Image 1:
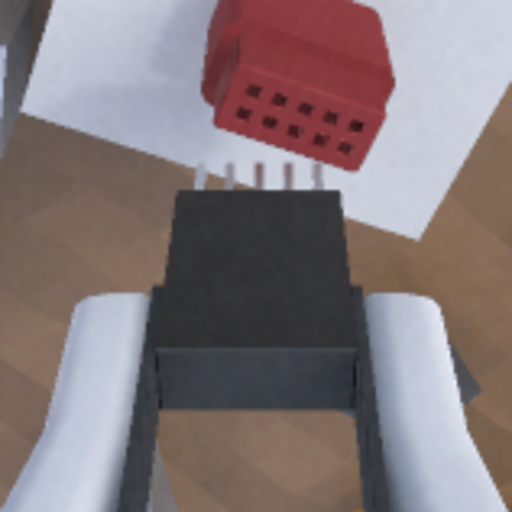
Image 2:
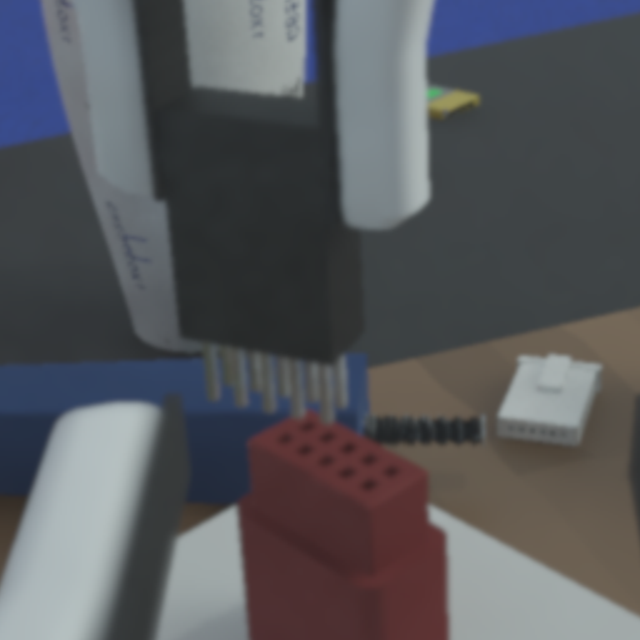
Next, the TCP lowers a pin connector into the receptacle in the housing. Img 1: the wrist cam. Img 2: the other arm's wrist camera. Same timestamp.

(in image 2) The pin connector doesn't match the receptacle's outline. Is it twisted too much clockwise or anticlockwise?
anticlockwise

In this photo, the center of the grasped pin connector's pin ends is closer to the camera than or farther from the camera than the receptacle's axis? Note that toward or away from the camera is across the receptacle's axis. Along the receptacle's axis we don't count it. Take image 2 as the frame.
closer

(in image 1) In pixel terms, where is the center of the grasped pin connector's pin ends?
(259, 178)

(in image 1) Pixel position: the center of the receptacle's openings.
(299, 121)

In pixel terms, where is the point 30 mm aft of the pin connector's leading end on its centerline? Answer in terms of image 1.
(257, 345)

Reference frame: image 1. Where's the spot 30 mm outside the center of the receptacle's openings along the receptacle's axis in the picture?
(307, 266)

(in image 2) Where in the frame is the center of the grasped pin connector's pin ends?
(277, 402)

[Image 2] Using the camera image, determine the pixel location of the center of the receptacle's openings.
(336, 453)

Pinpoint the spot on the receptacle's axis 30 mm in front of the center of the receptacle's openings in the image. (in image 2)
(322, 213)

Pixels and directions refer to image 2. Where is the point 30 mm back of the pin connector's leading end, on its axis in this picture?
(258, 150)

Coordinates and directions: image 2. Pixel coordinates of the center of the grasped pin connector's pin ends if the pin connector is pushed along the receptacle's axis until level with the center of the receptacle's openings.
(281, 462)

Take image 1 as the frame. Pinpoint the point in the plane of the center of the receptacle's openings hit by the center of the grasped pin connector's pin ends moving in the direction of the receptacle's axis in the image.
(259, 145)
